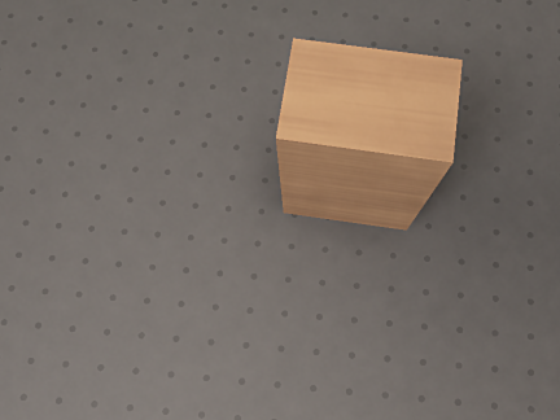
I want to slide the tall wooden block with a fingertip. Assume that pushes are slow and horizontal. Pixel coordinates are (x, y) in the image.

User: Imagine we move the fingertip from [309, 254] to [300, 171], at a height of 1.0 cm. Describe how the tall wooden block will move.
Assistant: It slides, and turns clockwise by about 30° (seen from above).

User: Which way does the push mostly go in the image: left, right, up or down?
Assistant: up
